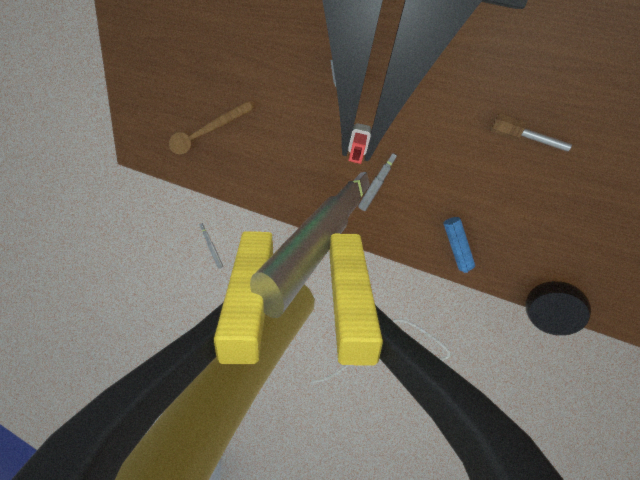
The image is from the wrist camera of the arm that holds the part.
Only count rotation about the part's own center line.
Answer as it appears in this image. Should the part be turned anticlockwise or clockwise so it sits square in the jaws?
Clockwise
